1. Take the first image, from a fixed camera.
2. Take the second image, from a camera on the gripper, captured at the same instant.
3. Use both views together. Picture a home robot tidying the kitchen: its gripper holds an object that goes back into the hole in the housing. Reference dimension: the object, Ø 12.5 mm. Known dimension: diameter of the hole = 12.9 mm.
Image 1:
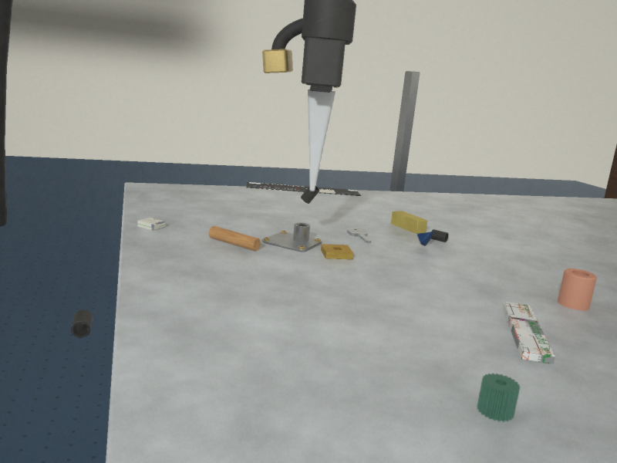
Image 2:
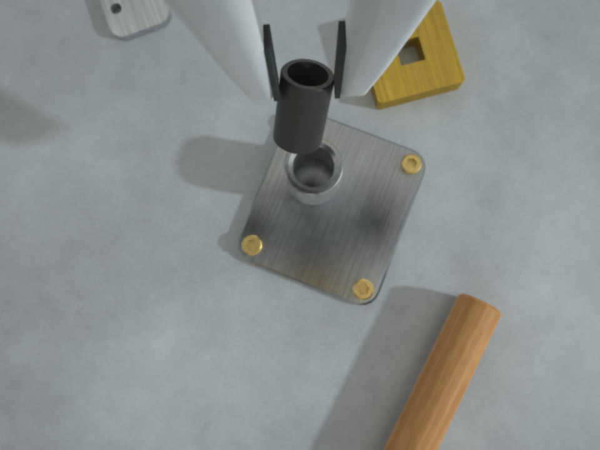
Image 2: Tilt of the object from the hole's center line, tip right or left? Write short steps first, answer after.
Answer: Tip at (297, 137)
10 mm back along its center line: (302, 105)
If it were straight, that would be at (296, 124)
The difference has a component of 6.3 px right
At about 4.21 px/mm, that's 6.3 / 4.21 = 1.5 mm
Its top leans asin(1.5 / 10) = 9° that way, so its tip points left
So: left
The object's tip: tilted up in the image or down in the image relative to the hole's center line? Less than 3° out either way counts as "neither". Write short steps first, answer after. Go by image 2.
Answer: Tip at (297, 137)
10 mm back along its center line: (302, 105)
If it were straight, that would be at (296, 124)
The difference has a component of 21.7 px up in the image
At about 4.06 px/mm, that's 21.7 / 4.06 = 5.3 mm
Its top leans asin(5.3 / 10) = 32° that way, so its tip points down in the image
So: down
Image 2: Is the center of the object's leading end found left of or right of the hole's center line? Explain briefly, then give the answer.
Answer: Tip at (297, 137), hole at (313, 165)
Gap along the axis ≈ 28.1 mm
Pushed straight in, it lands at (300, 164)
Its miss has a component of 13.0 px left
Scale that way ≈ 3.27 px/mm
Offset = 13.0 / 3.27 = 4.0 mm
So: left
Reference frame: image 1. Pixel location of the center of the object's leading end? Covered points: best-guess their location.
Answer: (305, 199)
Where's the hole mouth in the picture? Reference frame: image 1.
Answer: (302, 224)
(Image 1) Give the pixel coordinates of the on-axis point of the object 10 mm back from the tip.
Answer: (310, 193)
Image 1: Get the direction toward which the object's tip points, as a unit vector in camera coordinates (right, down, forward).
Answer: [-0.59, 0.70, 0.40]
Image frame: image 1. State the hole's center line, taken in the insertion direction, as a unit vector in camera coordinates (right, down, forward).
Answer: [-0.09, 0.96, 0.26]
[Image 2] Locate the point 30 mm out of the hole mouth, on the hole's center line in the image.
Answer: (313, 136)
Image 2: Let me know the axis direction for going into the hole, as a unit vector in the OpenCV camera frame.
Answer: [0.03, 0.13, 0.99]
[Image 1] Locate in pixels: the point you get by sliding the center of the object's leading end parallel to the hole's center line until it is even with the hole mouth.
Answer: (303, 223)
